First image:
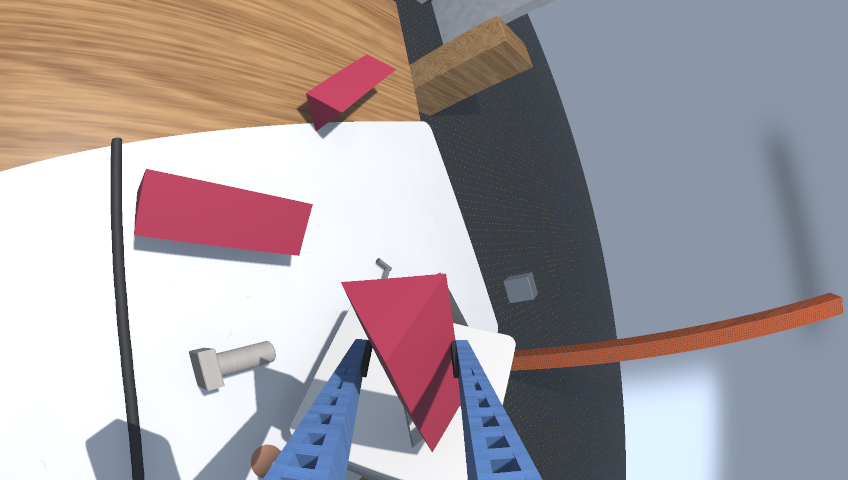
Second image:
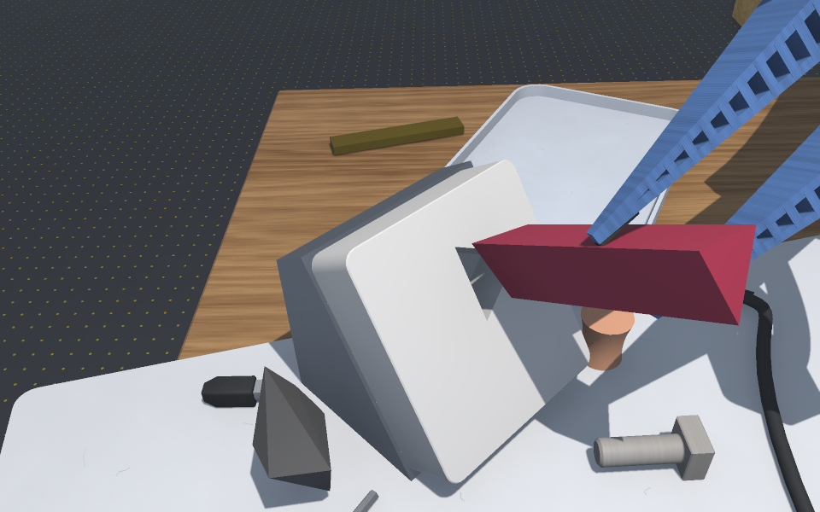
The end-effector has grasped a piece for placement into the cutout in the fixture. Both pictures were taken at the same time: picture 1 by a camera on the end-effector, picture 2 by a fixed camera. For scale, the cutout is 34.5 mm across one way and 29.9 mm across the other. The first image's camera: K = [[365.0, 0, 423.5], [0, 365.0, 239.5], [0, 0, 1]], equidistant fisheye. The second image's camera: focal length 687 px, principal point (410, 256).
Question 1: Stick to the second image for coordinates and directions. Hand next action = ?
Swing the piece's tail end 5° toward the top of the picture, pivoting on its tip. Twist it 18° clockwise, as seen from its tail end. Shift the piece 7 mm toward the bottom of the picture and 1 mm toward the viewer. Then slide it straight in.
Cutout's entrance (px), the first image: (424, 413)
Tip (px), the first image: (432, 417)
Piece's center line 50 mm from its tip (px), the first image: (416, 375)
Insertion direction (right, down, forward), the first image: [0.06, 0.69, 0.72]
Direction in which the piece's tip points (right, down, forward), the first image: [0.14, 0.72, 0.68]
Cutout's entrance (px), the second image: (487, 273)
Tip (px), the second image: (504, 255)
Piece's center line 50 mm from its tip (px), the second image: (604, 260)
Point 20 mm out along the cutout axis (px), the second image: (520, 271)
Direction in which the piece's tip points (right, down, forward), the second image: [-0.58, -0.04, 0.81]
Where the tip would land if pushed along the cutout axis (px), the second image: (488, 256)
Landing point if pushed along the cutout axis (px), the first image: (432, 422)
